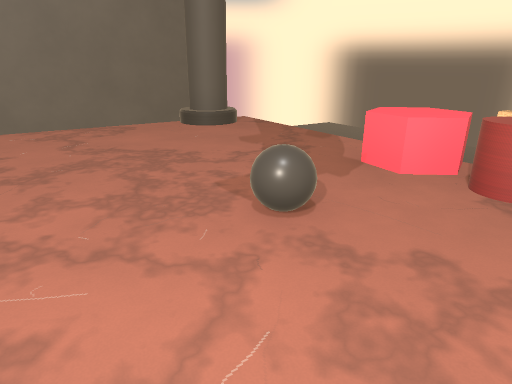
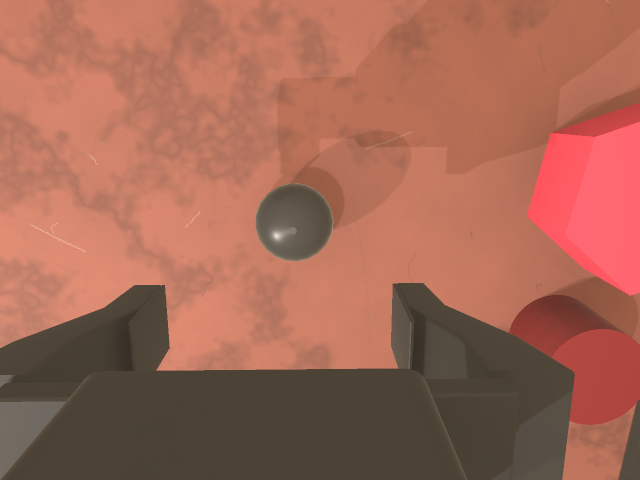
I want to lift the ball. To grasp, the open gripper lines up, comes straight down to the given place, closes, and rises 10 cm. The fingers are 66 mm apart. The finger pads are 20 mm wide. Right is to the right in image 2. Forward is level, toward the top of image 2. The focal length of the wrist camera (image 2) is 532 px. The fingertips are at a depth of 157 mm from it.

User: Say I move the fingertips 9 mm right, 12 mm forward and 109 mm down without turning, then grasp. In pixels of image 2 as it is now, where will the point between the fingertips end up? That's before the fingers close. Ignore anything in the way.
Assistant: (311, 208)

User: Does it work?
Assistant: Yes
